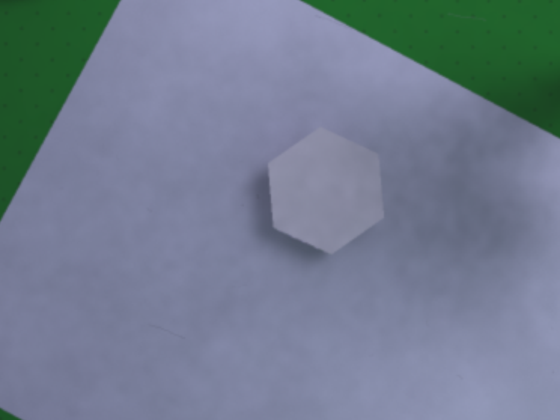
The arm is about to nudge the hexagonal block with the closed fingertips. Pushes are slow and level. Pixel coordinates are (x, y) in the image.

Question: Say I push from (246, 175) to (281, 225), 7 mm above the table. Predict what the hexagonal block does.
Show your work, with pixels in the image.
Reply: In the image, it goes mostly down.
The center of mass is at (325, 192).
The push's line passes left of the center of mass.
Pushing down, left of the center of mass, turns it counterclockwise.
Answer: It slides, and turns counterclockwise by about 20° (seen from above).
